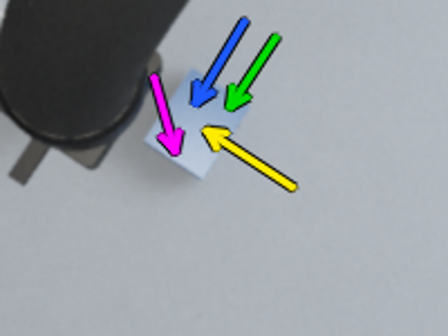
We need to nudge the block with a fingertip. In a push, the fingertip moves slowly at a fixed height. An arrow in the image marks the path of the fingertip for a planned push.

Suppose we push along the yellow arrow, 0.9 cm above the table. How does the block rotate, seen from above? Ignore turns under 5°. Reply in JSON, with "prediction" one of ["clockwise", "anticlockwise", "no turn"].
{"prediction": "no turn"}
